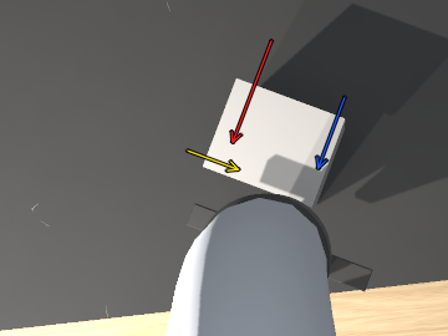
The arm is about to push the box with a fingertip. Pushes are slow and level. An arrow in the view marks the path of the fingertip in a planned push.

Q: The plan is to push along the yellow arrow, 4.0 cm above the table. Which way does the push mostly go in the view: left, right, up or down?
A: right

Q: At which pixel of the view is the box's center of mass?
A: (279, 146)

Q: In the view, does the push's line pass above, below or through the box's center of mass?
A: Below it

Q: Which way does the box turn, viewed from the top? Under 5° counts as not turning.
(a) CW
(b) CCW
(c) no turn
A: b
